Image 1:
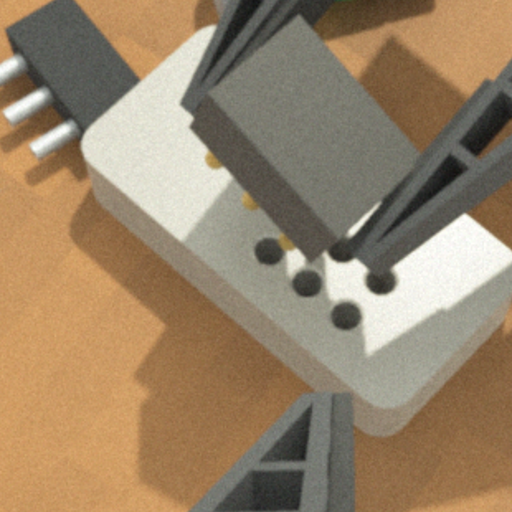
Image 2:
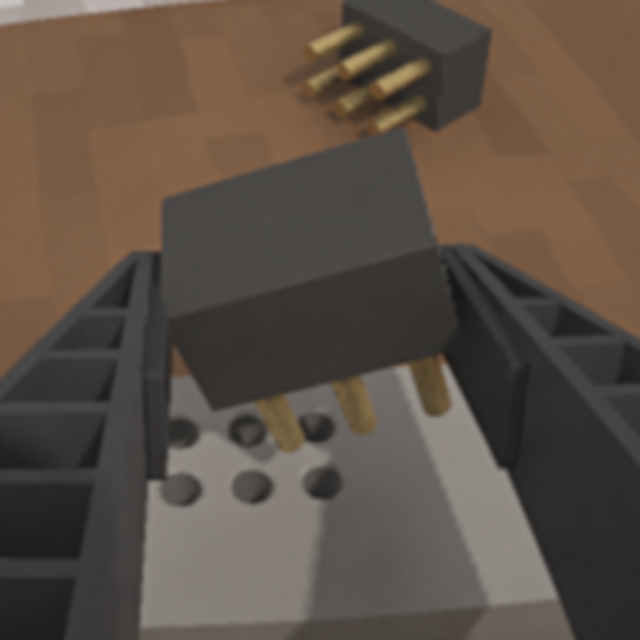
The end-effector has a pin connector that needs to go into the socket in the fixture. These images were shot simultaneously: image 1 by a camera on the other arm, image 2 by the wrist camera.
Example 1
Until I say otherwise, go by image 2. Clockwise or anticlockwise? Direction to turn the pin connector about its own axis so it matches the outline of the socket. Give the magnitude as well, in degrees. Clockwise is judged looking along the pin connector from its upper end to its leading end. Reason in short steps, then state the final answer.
Across its leading end, its midline runs from [278, 414] to [440, 373]
Matched to the socket, that would run from [278, 415] to [440, 371]
So it's rolled about 1° clockwise
So: 1 degree anticlockwise

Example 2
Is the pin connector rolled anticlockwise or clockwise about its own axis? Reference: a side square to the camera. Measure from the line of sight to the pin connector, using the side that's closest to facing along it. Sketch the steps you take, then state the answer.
Across its leading end, its midline runs from [278, 414] to [440, 373]
Square to the camera, that would run from [280, 425] to [437, 362]
So it's rolled about 10° clockwise
So: Clockwise

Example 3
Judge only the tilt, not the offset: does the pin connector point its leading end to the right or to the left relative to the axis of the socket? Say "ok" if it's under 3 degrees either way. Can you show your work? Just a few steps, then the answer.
Leading end at [359, 394]
30 mm back along its center line: [307, 267]
If it were straight, that would be at [378, 257]
The difference has a component of 69.6 px to the left
At about 7.07 px/mm, that's 69.6 / 7.07 = 9.8 mm
Its upper end leans asin(9.8 / 30) = 19° that way, so its leading end points to the right
So: Right
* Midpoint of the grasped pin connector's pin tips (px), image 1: [271, 183]
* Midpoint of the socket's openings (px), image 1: [325, 264]
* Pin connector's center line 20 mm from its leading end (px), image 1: [293, 156]
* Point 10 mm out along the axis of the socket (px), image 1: [326, 244]
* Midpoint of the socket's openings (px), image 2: [249, 455]
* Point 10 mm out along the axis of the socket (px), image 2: [251, 419]
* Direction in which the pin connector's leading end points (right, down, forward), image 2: [0.38, 0.67, 0.64]
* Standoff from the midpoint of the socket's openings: 15.9 mm
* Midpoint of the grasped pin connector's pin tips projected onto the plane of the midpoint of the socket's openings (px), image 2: [350, 452]
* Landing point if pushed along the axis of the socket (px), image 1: [271, 217]

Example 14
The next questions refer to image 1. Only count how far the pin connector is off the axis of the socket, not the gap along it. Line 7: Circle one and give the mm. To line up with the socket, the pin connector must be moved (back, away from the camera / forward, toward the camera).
Forward, toward the camera, 11.8 mm

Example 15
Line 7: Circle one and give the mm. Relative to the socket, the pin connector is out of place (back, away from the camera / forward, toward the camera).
Back, away from the camera, 11.8 mm

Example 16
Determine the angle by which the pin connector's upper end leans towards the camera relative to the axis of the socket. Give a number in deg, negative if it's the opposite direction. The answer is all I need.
13
